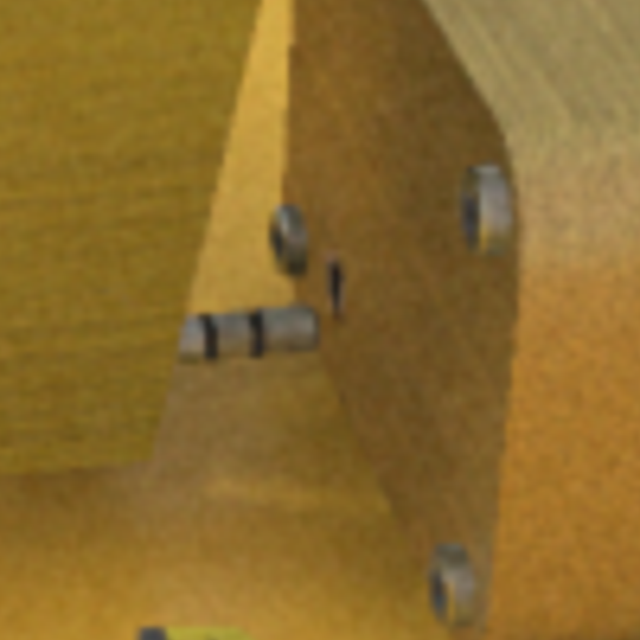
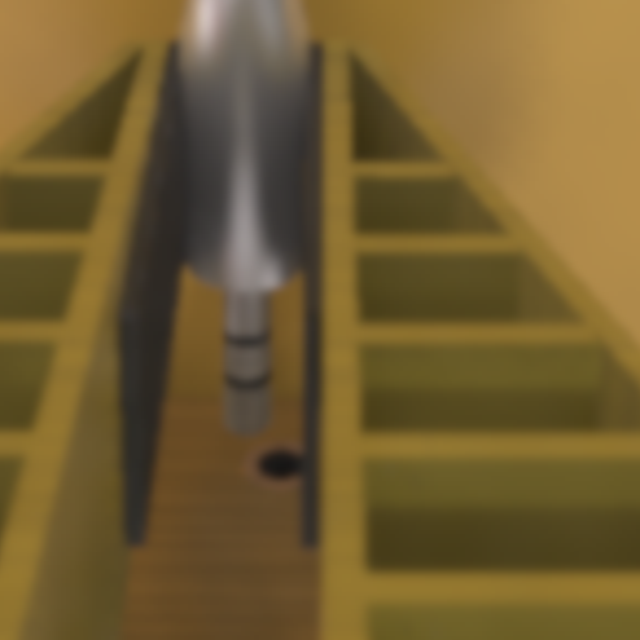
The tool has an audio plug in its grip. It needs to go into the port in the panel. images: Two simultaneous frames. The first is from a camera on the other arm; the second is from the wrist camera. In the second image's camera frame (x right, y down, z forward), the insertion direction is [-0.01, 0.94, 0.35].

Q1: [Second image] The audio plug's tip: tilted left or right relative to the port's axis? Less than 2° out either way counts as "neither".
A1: neither
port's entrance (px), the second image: [281, 464]
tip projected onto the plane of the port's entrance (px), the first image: [343, 324]
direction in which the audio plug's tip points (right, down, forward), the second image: [-0.01, 0.94, 0.33]
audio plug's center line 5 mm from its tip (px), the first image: [249, 333]
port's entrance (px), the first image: [335, 285]
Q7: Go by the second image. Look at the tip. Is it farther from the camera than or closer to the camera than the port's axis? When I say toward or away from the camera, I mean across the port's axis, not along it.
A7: farther
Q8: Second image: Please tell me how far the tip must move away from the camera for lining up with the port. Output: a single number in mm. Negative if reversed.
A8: -2
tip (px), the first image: [316, 326]
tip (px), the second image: [247, 426]
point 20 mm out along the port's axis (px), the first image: [67, 309]
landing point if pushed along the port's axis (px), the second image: [248, 449]
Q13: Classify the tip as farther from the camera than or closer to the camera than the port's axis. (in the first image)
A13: closer
